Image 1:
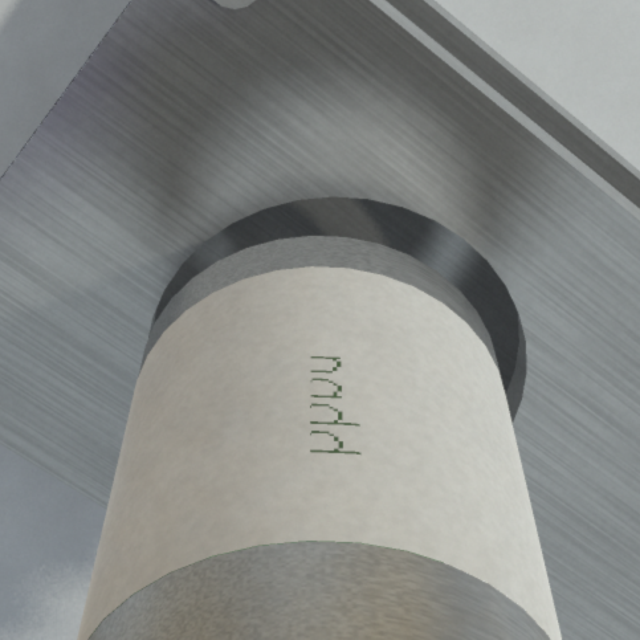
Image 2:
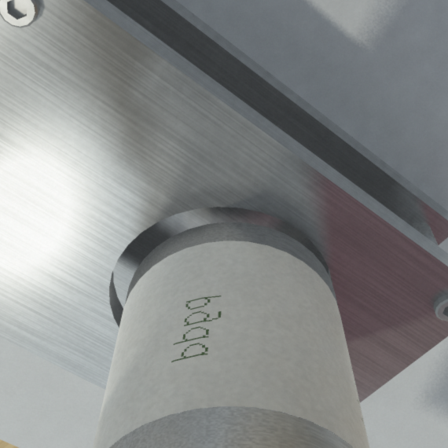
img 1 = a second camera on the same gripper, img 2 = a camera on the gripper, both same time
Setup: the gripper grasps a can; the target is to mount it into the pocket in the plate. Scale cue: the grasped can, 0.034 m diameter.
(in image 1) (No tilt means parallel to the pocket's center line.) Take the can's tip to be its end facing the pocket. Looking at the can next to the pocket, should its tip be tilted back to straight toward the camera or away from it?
Its tip should be tilted back away from the camera.

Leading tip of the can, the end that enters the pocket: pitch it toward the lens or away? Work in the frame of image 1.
Away

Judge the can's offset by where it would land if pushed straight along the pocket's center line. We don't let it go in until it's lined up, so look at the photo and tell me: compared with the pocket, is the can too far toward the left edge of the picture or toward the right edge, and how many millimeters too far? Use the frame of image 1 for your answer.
Toward the left edge, 2 mm
